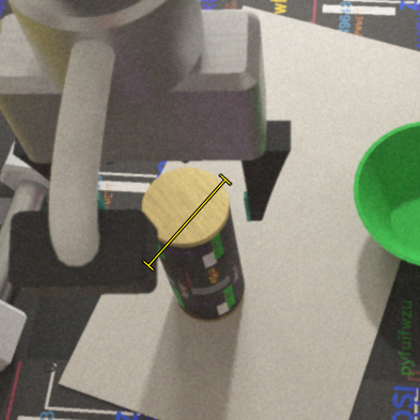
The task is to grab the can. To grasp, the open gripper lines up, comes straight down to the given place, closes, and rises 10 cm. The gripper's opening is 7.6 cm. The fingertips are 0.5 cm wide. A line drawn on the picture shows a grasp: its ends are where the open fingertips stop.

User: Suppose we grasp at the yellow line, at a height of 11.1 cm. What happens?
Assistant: It's held firmly, and lifts cleanly.
